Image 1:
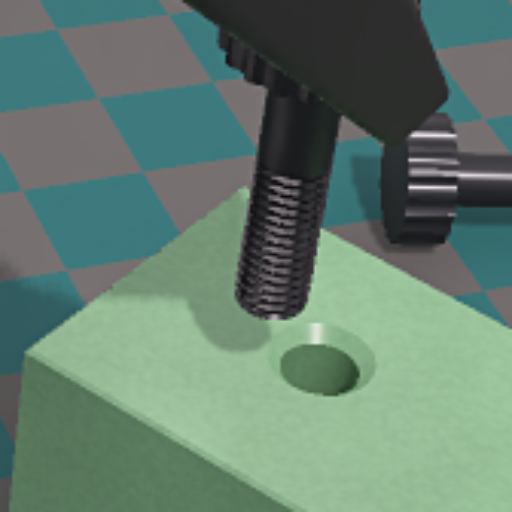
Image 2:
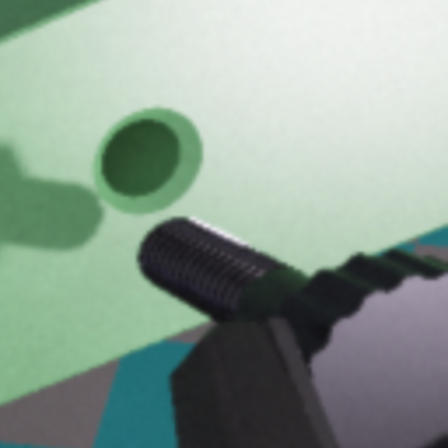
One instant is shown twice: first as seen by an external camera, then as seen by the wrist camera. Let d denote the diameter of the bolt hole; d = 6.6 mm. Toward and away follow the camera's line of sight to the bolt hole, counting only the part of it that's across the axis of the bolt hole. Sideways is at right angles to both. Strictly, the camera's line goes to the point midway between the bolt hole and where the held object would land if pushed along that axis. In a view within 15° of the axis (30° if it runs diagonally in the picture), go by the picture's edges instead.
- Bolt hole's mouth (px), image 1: [321, 358]
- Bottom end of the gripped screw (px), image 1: [270, 298]
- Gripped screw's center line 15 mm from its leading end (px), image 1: [296, 147]
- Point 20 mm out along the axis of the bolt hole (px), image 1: [358, 164]
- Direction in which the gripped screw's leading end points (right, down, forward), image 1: [-0.08, 0.76, 0.65]
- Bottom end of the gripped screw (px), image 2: [172, 251]
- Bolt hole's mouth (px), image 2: [147, 161]
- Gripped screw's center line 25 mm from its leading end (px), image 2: [373, 359]
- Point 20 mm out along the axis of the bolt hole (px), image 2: [289, 225]
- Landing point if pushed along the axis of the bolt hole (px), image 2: [126, 226]
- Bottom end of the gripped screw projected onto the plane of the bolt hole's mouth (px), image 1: [258, 369]
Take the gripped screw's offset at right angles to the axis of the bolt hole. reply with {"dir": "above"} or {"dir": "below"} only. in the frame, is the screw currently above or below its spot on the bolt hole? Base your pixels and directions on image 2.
{"dir": "below"}
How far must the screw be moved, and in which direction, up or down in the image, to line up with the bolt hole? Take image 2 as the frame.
5 mm up
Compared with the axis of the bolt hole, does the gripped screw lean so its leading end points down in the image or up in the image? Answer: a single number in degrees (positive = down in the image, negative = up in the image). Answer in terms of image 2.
0.0
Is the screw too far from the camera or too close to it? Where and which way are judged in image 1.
Too close to the camera, by 3 mm.
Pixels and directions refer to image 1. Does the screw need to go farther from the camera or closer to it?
Farther from the camera, by 3 mm.
